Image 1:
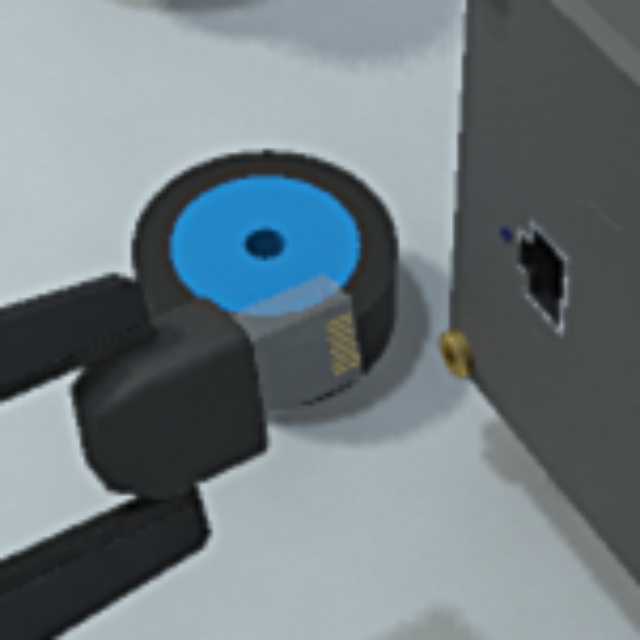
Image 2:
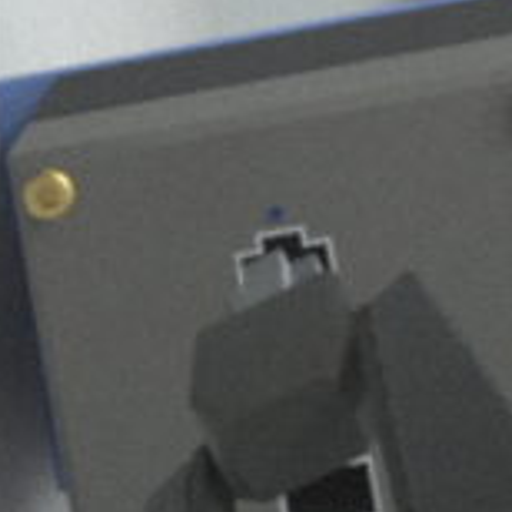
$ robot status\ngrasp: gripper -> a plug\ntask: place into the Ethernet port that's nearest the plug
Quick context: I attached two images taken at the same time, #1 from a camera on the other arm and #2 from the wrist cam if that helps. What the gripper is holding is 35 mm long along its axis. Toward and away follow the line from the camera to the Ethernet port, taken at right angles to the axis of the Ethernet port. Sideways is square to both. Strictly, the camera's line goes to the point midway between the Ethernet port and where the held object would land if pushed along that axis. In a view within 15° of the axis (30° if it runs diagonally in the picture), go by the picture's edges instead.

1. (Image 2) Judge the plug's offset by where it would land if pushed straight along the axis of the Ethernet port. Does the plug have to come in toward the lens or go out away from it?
out
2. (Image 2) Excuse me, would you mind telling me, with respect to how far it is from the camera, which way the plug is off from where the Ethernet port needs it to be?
Too near the camera
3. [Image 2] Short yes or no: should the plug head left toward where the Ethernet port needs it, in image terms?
No
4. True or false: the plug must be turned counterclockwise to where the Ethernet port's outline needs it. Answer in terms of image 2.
False
